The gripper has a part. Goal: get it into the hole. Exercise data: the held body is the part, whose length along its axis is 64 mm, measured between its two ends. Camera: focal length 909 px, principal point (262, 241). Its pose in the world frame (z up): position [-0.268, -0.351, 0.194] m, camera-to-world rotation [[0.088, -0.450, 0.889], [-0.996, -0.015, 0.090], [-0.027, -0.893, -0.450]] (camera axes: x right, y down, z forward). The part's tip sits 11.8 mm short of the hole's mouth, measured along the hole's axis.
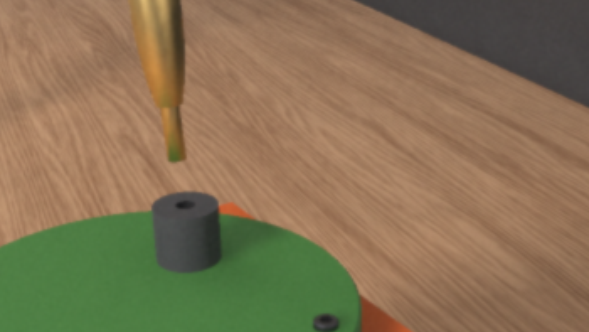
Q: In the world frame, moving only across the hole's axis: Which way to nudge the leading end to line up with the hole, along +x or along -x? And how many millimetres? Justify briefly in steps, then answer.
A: Move right ≈ 1.3 mm, along [0.19, -0.98, 0.00]
Move farther from the camera ≈ -3.4 mm, along [0.98, 0.19, 0.00]
x: 1.3 × 0.19 + -3.4 × 0.98 = -3.1 mm
Final answer: -x, 3.1 mm
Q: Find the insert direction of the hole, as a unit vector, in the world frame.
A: [0.00, 0.00, -1.00]
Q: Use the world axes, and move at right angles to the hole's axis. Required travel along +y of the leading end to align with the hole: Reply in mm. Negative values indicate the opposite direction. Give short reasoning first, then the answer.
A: Move right ≈ 1.3 mm, along [0.19, -0.98, 0.00]
Move farther from the camera ≈ -3.4 mm, along [0.98, 0.19, 0.00]
y: 1.3 × -0.98 + -3.4 × 0.19 = -1.9 mm
Final answer: -1.9
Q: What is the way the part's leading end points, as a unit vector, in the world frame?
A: [-0.10, -0.09, -0.99]
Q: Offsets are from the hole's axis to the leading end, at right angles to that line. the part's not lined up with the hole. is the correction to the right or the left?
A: to the right
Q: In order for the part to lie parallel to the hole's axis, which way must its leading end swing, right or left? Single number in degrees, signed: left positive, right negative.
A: 4
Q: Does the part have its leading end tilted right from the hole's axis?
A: yes
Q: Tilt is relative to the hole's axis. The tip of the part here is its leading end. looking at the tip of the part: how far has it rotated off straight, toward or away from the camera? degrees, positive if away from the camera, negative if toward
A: -7°
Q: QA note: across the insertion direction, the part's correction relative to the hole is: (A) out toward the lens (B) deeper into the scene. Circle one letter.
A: A
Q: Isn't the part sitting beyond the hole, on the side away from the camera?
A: Yes
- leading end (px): (177, 159)
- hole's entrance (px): (185, 204)
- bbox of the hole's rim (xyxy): [175, 200, 195, 209]
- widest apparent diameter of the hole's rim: 20 px
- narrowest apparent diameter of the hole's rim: 8 px
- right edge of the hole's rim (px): (195, 204)
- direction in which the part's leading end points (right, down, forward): [0.11, 0.93, 0.35]
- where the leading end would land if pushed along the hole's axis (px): (180, 200)
